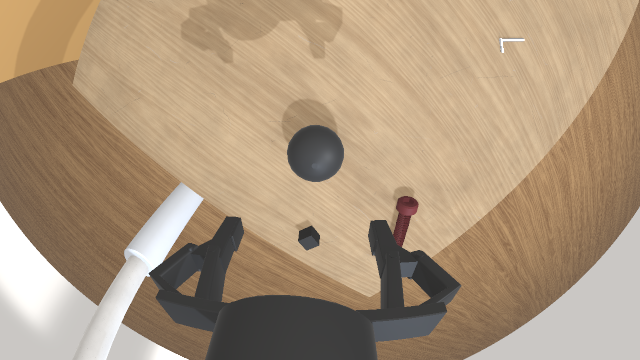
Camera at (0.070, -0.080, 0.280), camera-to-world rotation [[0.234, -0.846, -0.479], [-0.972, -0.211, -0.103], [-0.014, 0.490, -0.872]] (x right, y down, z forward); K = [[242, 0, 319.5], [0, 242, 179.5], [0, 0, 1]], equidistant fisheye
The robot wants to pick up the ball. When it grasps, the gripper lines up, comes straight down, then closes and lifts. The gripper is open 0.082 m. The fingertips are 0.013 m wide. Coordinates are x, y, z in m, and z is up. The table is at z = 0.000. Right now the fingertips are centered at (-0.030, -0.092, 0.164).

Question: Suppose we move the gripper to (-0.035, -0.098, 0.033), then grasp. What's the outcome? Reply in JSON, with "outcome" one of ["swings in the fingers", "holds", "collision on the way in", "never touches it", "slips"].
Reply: {"outcome": "holds"}

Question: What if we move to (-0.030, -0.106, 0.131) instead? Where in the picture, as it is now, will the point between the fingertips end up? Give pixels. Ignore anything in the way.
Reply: (324, 202)

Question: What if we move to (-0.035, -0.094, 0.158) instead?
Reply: (305, 229)

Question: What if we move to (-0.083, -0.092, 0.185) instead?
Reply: (288, 300)

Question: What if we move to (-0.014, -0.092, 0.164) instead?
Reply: (310, 208)

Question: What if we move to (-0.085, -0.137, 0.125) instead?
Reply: (343, 253)

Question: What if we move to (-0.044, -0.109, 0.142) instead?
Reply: (324, 226)

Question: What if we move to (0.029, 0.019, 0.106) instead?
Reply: (188, 89)

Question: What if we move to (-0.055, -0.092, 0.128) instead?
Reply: (301, 221)
